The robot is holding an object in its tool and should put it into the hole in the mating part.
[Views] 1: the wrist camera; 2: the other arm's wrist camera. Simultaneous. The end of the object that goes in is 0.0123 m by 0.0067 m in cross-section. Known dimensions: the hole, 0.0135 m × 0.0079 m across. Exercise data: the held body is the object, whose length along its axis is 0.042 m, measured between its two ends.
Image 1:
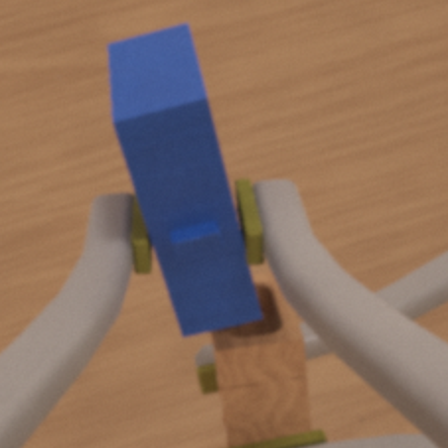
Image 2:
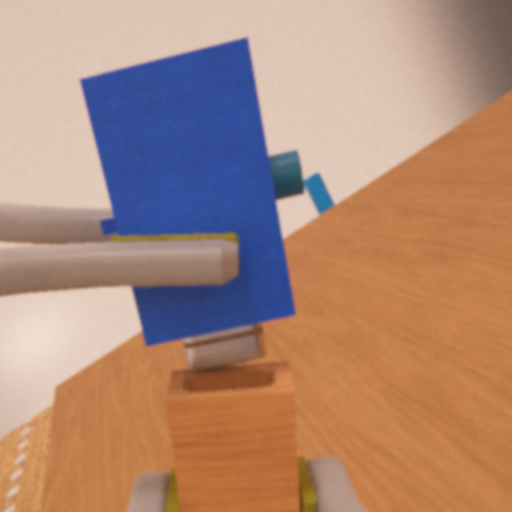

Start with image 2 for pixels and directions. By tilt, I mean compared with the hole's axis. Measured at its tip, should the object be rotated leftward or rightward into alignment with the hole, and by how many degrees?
Leftward, 7°

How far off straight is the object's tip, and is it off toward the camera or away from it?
7°, toward the camera

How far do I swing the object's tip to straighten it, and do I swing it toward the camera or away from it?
7°, away from the camera

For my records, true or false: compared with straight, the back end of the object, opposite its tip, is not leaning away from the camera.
False

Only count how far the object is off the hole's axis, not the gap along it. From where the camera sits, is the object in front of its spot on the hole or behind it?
behind

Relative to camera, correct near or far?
Near

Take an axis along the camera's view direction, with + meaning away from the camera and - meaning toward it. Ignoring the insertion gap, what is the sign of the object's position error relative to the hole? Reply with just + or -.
+
